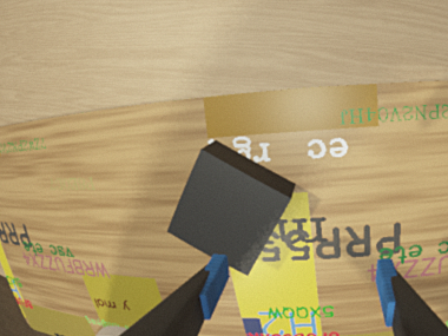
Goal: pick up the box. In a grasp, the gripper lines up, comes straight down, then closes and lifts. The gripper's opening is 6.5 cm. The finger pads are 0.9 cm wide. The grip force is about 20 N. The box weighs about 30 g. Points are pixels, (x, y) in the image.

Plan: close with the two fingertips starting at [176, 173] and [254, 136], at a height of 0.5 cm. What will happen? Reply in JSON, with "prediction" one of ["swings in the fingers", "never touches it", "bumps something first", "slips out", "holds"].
{"prediction": "slips out"}
